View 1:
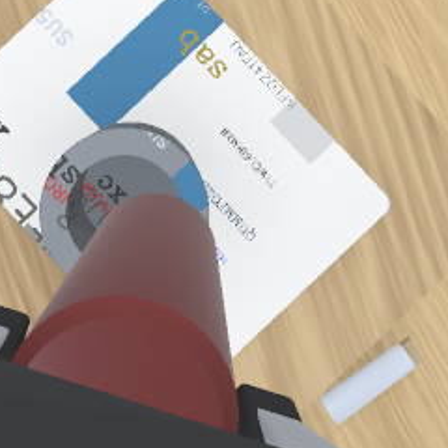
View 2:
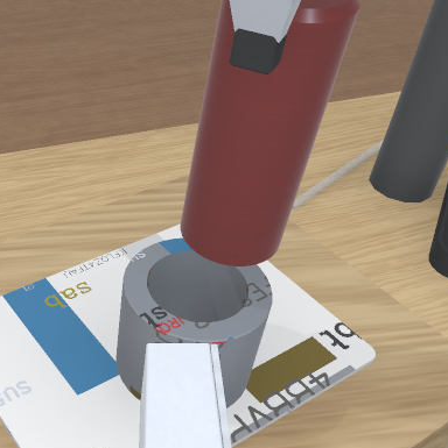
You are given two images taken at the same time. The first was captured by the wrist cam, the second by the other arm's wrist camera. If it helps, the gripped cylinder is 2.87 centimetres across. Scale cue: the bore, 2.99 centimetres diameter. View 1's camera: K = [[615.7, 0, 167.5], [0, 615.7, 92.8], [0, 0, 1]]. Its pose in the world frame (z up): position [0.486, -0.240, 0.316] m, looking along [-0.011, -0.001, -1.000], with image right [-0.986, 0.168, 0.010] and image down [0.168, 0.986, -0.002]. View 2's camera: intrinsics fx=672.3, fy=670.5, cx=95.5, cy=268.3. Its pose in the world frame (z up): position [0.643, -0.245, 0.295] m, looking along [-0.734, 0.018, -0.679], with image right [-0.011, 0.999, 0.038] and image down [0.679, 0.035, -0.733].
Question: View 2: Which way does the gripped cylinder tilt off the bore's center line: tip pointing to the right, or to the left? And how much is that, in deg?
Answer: 1.3 degrees left

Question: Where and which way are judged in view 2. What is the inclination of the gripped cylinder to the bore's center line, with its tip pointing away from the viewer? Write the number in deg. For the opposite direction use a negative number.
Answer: +2.9

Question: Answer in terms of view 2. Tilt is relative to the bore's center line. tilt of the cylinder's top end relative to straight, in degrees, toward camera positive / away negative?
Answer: +2.9°

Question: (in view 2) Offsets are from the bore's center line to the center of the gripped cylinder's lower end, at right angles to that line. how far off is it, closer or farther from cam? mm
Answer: farther, 8.6 mm

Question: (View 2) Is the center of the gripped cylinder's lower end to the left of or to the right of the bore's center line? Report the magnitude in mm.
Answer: 5.9 mm right

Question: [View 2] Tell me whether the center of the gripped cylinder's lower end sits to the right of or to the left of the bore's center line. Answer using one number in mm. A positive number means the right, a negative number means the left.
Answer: +5.9
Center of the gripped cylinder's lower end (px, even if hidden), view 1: x=155, y=252
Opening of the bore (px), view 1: x=124, y=213
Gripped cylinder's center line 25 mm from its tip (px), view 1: x=147, y=287
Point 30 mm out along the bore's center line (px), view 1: x=115, y=241
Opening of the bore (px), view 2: x=197, y=285
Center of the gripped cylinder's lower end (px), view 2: x=228, y=235
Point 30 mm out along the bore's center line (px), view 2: x=213, y=203
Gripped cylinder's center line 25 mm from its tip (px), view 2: x=246, y=166
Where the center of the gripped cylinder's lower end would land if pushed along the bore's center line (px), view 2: x=221, y=270
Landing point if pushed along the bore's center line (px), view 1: x=155, y=238

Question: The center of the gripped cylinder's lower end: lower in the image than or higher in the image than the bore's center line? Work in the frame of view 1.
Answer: Lower

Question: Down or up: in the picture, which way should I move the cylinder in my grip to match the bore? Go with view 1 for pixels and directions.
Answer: up
